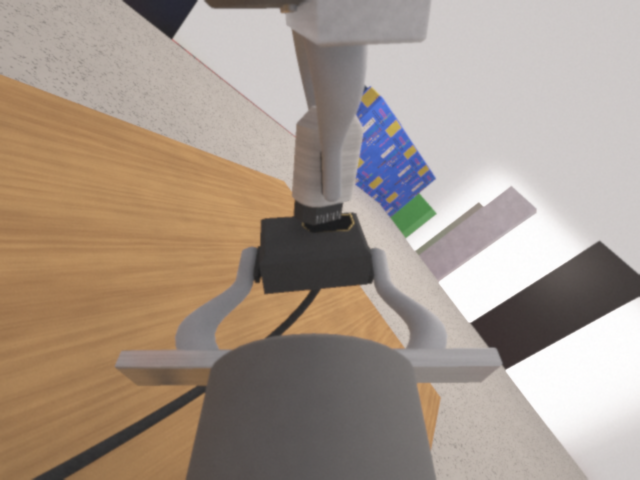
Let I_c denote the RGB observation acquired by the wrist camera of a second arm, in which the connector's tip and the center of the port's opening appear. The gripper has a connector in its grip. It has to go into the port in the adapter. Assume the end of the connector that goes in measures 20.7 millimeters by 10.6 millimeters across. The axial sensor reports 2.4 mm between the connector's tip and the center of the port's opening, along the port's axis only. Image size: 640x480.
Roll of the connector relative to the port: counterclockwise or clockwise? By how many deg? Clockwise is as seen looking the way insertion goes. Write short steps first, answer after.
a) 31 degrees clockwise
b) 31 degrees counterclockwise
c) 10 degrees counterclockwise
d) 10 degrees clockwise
Across its leading end, its midline runs from (300, 221) to (338, 212)
Matched to the port, that would run from (296, 216) to (343, 218)
So it's rolled about 31° counterclockwise
=> b
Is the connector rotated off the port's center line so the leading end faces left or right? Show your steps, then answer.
Leading end at (320, 217)
10 mm back along its center line: (322, 194)
If it were straight, that would be at (320, 196)
The difference has a component of 2.5 px right
At about 2.45 px/mm, that's 2.5 / 2.45 = 1.0 mm
Its tail end leans asin(1.0 / 10) = 6° that way, so its leading end points left
=> Left
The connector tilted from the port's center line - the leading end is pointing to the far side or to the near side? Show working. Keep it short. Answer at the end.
Leading end at (320, 217)
10 mm back along its center line: (322, 194)
If it were straight, that would be at (320, 196)
The difference has a component of 2.3 px to the far side
At about 1.28 px/mm, that's 2.3 / 1.28 = 1.8 mm
Its tail end leans asin(1.8 / 10) = 10° that way, so its leading end points to the near side
=> Near side
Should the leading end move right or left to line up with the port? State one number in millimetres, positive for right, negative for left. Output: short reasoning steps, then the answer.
Leading end at (320, 217), port at (328, 223)
Gap along the axis ≈ 2.4 mm
Pushed straight in, it lands at (320, 221)
Its miss has a component of 8.1 px left
Scale that way ≈ 2.32 px/mm
Offset = 8.1 / 2.32 = 3.5 mm
=> 3.5
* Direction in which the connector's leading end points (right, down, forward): [-0.12, 0.86, 0.50]
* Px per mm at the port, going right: 2.3
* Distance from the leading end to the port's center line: 3.7 mm
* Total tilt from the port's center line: 12 degrees
